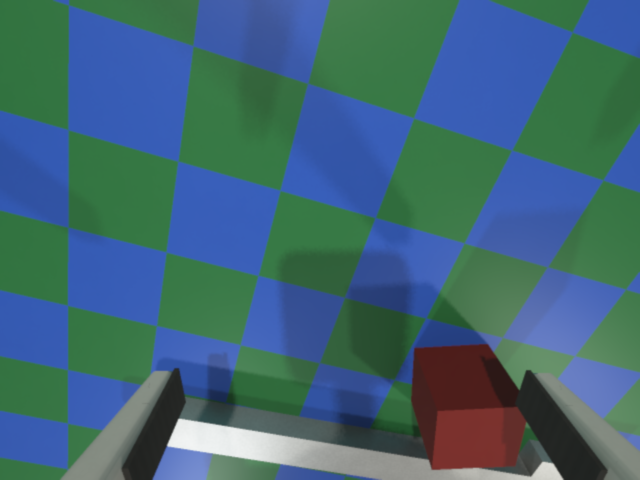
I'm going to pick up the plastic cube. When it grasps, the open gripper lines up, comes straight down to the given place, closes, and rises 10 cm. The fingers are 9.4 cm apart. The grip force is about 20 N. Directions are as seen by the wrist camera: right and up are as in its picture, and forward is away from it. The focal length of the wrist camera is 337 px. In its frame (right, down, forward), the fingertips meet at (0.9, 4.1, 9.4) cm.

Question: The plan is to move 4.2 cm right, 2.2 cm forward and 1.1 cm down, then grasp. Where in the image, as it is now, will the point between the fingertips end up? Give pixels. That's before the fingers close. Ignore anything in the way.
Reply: (466, 388)

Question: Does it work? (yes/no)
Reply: yes
